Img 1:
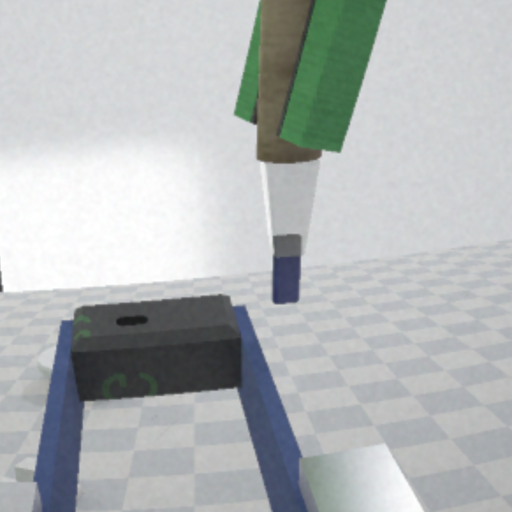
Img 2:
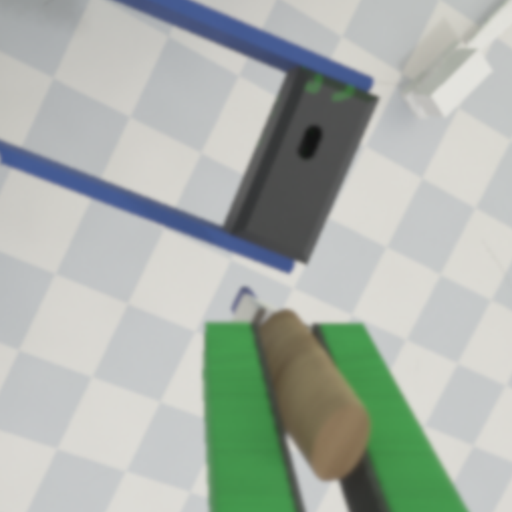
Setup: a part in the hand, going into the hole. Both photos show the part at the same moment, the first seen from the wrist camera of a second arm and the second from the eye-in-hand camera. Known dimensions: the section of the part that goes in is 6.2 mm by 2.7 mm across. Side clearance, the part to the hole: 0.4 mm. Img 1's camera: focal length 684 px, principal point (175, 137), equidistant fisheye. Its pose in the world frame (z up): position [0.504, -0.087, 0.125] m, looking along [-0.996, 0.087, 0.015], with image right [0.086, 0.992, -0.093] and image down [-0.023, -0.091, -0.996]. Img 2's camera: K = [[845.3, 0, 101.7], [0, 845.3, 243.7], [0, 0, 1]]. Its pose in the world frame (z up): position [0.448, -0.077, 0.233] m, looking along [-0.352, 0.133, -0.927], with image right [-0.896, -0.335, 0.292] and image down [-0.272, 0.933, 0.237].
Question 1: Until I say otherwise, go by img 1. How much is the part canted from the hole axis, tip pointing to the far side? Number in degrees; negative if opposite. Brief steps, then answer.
If it were straight, the part would be seen about 57° from end-on
It's seen about 59° from end-on
Its rear end leans 59 - 57 = 2° to the far side, so its tip points to the near side
Answer: -2
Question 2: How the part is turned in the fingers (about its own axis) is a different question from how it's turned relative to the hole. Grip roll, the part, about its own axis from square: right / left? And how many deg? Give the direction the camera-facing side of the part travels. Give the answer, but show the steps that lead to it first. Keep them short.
Across its tip, its midline runs from (271, 302) to (299, 299)
Square in the fingers, that would run from (273, 304) to (296, 297)
So it's rolled about 23° left
Answer: Left, 23°
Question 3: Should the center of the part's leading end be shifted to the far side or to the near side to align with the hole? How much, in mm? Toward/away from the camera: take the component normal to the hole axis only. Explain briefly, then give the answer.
Img 1: tip at (285, 300), hole at (131, 320)
Img 2: tip at (241, 299), hole at (310, 142)
Let g be the gap along the axis, d the offset away from img 1's camera, and s the offset to the right in img 1
s ≈ 33.3 mm
In img 1 it looks 0.2 mm out along the axis: 0.83 g + 0.55 d - 0.07 s = 0.2
In img 2 it looks -10.6 mm out along the axis: 0.21 g + 0.89 d - 0.4 s = -10.6
Solving: g = 1.2 mm, d = 2.8 mm
Answer: Near side, 2.8 mm
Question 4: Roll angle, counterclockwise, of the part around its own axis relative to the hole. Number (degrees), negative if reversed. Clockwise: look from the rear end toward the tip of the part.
-2
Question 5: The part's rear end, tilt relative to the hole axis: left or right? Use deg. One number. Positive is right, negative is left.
1
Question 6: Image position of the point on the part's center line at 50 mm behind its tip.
(289, 73)
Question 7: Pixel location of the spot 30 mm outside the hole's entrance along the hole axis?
(118, 193)
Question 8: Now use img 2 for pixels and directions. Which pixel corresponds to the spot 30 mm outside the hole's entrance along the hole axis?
(351, 144)
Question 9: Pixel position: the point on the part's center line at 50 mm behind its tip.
(298, 382)
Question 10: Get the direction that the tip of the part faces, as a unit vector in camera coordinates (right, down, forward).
[0.00, -0.16, 0.99]
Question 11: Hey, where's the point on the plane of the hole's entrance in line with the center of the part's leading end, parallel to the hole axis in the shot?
(240, 298)
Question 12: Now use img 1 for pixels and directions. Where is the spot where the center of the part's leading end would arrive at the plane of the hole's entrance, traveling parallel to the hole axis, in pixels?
(285, 306)
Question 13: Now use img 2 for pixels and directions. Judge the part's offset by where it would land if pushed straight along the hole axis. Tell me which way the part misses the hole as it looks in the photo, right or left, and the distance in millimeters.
Left, 12.9 millimeters
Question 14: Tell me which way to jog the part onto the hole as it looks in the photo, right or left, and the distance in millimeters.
Right, 12.9 millimeters
